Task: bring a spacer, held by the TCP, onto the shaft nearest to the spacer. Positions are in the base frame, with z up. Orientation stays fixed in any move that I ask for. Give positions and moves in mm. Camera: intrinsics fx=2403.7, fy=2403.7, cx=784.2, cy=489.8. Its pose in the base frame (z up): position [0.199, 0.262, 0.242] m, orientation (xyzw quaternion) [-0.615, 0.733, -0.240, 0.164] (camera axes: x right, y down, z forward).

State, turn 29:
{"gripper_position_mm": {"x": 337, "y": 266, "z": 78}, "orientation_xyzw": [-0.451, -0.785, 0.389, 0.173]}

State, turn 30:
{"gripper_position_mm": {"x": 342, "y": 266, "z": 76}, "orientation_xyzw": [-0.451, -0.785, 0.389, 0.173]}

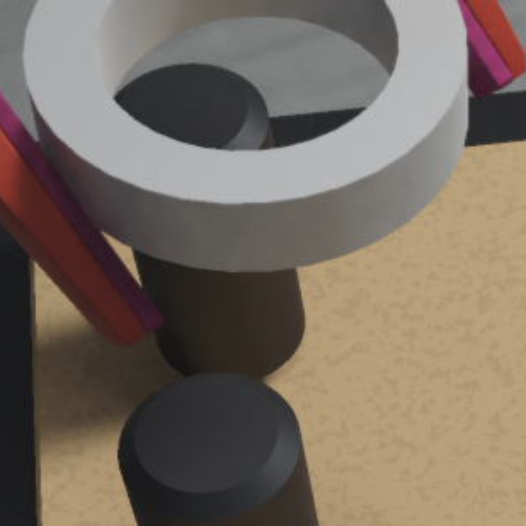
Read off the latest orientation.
[-0.451, -0.785, 0.389, 0.173]
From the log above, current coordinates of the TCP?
{"x": 342, "y": 266, "z": 76}
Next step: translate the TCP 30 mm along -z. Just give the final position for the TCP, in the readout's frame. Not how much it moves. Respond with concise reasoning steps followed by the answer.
Now at {"x": 342, "y": 266, "z": 76}
Move by {"x": 0, "y": 0, "z": -30}
x: 342 + 0 = 342
y: 266 + 0 = 266
z: 76 - 30 = 46
Answer: {"x": 342, "y": 266, "z": 46}
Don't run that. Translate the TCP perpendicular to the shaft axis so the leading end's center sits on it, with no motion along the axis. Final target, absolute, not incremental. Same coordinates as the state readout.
{"x": 337, "y": 276, "z": 76}
